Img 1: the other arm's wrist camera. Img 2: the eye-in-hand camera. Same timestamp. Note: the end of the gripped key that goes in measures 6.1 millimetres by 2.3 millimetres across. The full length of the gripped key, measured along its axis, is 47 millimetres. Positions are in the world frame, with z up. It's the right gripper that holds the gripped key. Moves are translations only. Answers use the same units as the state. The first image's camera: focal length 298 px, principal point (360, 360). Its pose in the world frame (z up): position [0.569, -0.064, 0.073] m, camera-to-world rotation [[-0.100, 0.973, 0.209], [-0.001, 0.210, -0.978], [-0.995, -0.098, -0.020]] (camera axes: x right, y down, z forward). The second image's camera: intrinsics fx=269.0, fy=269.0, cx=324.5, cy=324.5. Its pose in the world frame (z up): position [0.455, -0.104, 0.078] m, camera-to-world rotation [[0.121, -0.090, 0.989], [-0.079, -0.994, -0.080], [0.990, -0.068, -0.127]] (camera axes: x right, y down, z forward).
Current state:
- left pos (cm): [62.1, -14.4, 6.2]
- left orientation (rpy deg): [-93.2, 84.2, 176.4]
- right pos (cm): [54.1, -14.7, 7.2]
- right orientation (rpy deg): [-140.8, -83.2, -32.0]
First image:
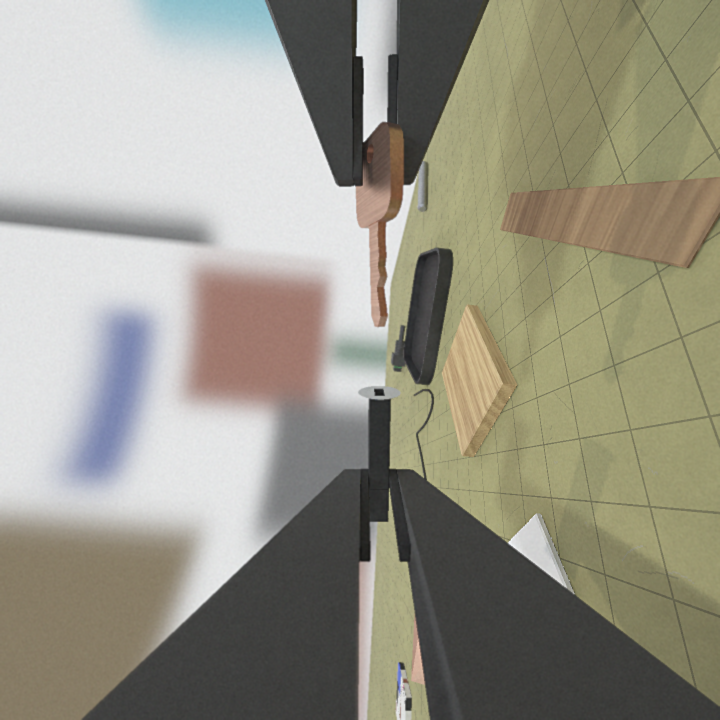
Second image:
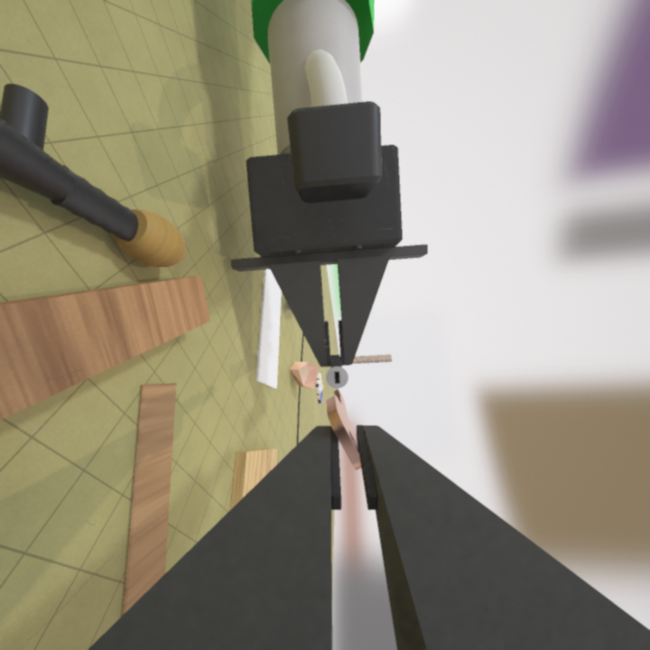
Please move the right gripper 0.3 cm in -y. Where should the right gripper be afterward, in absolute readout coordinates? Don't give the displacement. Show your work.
Now at [54.1, -14.7, 7.2]
Move by [0.0, -0.3, 0.0]
x: 54.1 + 0.0 = 54.1
y: -14.7 - 0.3 = -15.0
z: 7.2 + 0.0 = 7.2
=> [54.1, -15.0, 7.2]
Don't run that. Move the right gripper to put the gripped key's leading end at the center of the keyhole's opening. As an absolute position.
[55.9, -14.5, 7.0]
